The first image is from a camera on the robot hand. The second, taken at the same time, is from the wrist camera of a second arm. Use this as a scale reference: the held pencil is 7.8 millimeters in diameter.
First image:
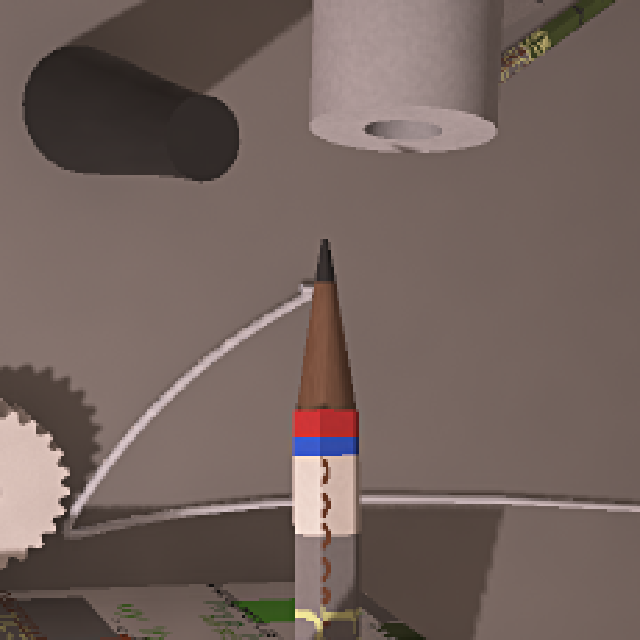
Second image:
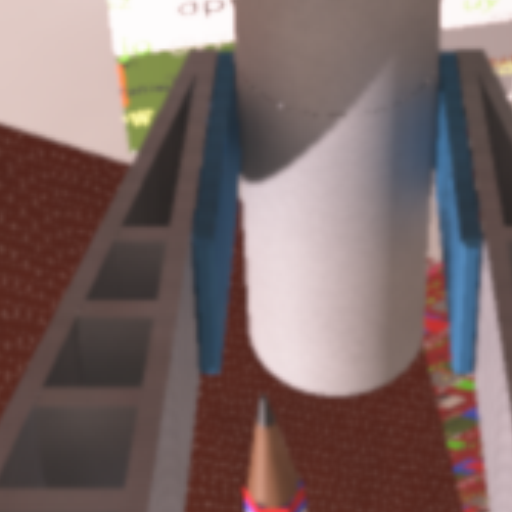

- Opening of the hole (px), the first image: (403, 130)
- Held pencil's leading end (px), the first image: (325, 240)
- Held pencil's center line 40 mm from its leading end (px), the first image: (328, 607)
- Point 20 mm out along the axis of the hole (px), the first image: (395, 316)
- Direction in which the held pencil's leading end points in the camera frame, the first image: [-0.01, -0.99, -0.13]
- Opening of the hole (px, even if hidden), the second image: (337, 321)
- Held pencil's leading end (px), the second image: (263, 396)
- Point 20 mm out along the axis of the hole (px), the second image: (337, 426)
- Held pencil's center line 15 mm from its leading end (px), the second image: (271, 470)
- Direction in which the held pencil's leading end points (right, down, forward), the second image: [-0.04, -0.82, -0.57]
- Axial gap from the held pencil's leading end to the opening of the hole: 12.7 mm
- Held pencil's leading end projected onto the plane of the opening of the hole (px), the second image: (260, 328)
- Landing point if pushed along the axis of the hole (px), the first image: (329, 117)

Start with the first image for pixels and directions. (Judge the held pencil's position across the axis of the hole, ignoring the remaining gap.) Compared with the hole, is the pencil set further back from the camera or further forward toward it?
Further forward

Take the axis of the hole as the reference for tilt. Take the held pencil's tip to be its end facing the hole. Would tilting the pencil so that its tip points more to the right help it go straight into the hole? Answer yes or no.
yes

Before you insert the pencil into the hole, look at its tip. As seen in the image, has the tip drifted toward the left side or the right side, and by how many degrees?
The left side, 2 degrees

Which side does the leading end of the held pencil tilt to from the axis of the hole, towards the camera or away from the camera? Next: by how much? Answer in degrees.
Towards, 1°
